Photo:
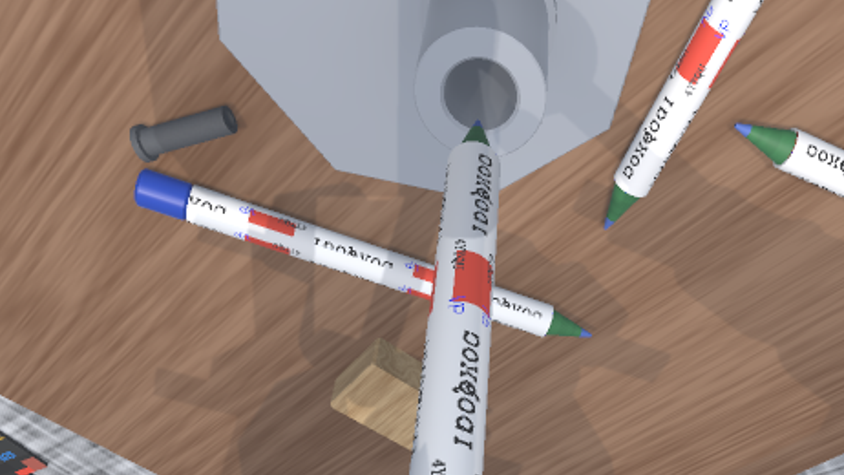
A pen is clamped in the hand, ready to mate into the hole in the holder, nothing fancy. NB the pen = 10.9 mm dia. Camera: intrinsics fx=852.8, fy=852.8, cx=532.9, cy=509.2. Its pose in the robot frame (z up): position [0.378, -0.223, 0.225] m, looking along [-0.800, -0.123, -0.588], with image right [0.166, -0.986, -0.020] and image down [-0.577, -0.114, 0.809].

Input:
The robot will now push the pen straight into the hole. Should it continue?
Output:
Yes. It's lined up and straight, so slide it straight in.

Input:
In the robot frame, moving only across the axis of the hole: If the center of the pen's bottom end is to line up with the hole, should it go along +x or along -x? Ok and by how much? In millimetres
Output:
0.8 mm +x

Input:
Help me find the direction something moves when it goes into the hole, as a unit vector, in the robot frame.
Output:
[0.00, 0.00, -1.00]

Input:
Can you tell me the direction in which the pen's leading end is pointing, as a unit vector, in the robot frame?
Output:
[0.01, 0.01, -1.00]
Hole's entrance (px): (480, 97)
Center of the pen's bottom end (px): (478, 122)
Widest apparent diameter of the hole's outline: 75 px
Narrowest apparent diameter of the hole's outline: 70 px
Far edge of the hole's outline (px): (476, 132)
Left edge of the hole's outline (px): (443, 91)
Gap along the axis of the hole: 8.5 mm
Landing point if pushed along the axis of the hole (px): (480, 101)
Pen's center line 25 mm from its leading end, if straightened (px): (470, 190)
